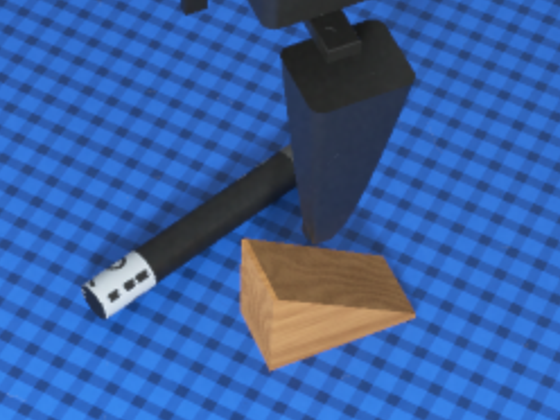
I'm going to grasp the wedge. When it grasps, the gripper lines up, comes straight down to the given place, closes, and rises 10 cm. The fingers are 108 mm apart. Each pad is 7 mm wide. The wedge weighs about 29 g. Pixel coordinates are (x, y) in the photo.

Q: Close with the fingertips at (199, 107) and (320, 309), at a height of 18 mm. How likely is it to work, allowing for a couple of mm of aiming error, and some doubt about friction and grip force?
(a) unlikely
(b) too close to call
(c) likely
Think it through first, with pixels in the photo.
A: Way in: a finger hits the wedge at (314, 291).
Answer: a
